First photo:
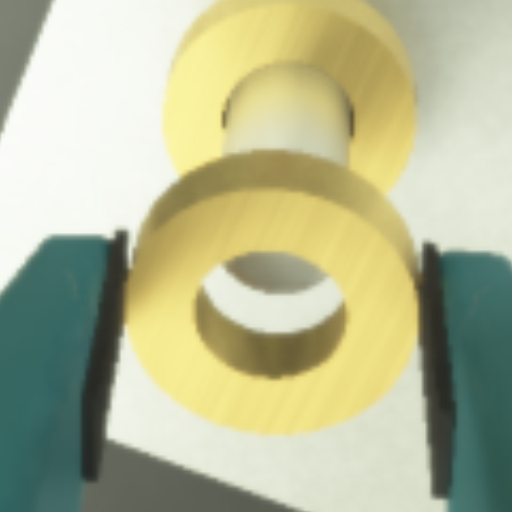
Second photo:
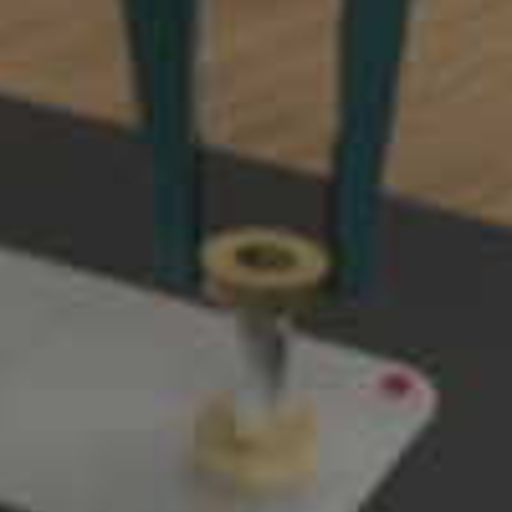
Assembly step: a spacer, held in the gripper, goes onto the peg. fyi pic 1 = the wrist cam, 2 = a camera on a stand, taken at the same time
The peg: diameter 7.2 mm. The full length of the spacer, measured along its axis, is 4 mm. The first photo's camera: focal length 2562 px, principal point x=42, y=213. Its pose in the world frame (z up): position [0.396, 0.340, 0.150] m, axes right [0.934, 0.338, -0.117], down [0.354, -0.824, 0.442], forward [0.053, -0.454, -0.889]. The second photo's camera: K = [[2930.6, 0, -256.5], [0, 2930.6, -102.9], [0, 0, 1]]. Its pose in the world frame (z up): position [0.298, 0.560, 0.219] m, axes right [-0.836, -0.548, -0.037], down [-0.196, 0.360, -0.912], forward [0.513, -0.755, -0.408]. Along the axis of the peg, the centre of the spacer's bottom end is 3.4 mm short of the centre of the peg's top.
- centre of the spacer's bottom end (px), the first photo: x=275, y=270
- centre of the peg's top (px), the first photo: x=278, y=243
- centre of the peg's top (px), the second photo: x=261, y=314
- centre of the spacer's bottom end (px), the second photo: x=262, y=290
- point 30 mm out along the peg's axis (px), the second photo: x=270, y=91
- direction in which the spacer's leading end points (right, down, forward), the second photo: [0.00, 0.94, 0.33]
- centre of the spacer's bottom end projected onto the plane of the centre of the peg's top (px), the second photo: x=261, y=315
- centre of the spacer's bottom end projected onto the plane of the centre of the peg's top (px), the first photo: x=277, y=240
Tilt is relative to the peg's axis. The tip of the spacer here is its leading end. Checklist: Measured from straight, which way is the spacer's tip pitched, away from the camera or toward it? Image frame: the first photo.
The tip is pitched 5.0° toward the camera.
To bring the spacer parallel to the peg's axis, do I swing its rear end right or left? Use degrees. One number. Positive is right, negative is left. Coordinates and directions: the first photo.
0.9
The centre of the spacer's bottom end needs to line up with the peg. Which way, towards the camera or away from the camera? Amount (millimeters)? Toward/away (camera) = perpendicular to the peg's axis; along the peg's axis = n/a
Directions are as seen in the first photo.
away, 0.1 mm
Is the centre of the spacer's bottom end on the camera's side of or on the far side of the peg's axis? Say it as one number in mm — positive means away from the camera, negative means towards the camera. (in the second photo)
-0.1
